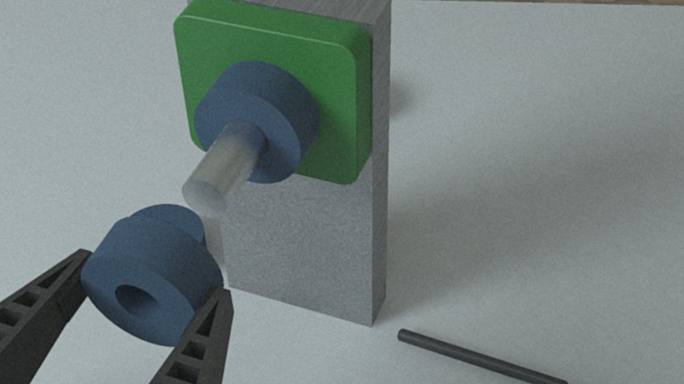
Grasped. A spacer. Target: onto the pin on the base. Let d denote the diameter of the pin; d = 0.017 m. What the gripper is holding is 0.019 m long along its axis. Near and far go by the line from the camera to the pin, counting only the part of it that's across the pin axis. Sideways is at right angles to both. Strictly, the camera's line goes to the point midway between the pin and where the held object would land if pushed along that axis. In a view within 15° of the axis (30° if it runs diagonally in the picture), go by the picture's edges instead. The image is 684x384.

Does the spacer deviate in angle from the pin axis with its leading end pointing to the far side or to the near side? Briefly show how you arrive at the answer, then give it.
If it were straight, the spacer would be seen about 56° from end-on
It's seen about 58° from end-on
Its rear end leans 58 - 56 = 2° to the far side, so its leading end points to the near side
So: near side
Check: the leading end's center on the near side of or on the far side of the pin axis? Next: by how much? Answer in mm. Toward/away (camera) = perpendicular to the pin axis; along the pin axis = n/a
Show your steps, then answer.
Leading end at (166, 261), pin at (204, 198)
Gap along the axis ≈ 23.8 mm
Pushed straight on, it lands at (198, 214)
Its miss has a component of 16.2 px to the far side
Scale that way ≈ 1.81 px/mm
Offset = 16.2 / 1.81 = 9.0 mm
So: 9.0 mm to the far side
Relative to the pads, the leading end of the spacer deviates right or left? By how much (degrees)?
0 degrees
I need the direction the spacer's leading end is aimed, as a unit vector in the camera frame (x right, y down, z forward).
[0.39, -0.69, 0.61]
